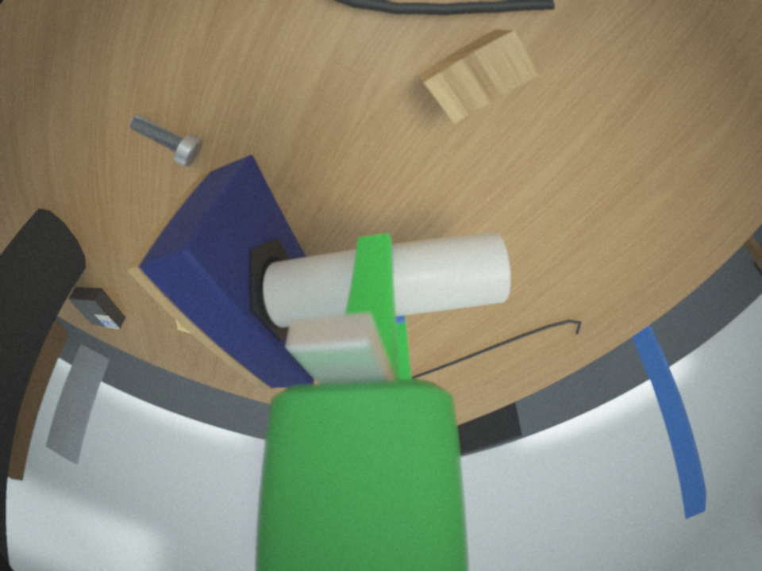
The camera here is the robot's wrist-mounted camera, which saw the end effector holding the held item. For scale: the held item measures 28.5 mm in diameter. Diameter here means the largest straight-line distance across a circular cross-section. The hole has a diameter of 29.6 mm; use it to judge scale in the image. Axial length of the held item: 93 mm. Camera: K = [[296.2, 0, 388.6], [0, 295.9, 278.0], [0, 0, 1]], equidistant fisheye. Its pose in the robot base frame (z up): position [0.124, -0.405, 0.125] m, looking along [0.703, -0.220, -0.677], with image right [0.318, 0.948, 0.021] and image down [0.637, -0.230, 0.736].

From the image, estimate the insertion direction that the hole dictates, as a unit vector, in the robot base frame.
[-0.10, -0.99, 0.00]
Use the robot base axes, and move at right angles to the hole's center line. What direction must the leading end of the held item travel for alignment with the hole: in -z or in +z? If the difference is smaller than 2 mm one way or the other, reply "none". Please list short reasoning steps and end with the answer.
Move down in the image ≈ -3.0 mm, along [0.70, -0.07, 0.71]
Move away from the camera ≈ 3.2 mm, along [0.71, -0.07, -0.70]
z: -3.0 × 0.71 + 3.2 × -0.7 = -4.4 mm
So: -z
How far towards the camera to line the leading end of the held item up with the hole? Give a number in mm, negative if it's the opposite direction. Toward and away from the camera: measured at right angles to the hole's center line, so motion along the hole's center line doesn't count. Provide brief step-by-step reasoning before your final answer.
Tip at (280, 294), hole at (278, 287)
Gap along the axis ≈ 1.9 mm
Pushed straight in, it lands at (276, 295)
Its miss has a component of 3.5 px towards the camera
Scale that way ≈ 1.1 px/mm
Offset = 3.5 / 1.1 = 3.2 mm
So: -3.2
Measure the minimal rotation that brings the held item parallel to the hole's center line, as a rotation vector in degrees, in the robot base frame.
[0, 0, 3]
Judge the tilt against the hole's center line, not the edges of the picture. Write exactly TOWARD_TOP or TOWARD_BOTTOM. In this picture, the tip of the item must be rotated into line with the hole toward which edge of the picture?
TOWARD_BOTTOM
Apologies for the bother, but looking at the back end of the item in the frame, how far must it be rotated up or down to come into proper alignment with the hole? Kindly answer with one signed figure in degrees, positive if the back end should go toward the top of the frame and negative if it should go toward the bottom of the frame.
+2°
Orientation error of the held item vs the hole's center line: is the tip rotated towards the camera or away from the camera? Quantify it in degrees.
2 degrees towards
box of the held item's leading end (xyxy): [263, 262, 294, 326]
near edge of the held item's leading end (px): (264, 297)
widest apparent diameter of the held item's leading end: 65 px
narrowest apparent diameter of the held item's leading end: 30 px
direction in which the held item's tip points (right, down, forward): [-0.99, 0.13, 0.11]
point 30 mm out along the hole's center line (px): (340, 276)
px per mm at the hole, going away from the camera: 1.1
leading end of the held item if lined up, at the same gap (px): (282, 287)
